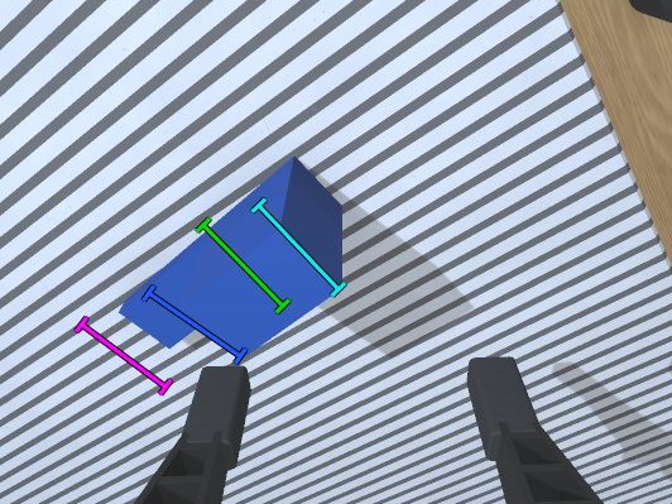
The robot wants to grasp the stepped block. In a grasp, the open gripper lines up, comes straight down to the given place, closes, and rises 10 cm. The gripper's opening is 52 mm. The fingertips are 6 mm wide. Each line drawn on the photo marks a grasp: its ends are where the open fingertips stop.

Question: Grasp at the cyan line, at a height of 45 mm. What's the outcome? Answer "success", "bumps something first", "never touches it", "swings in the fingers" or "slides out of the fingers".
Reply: success
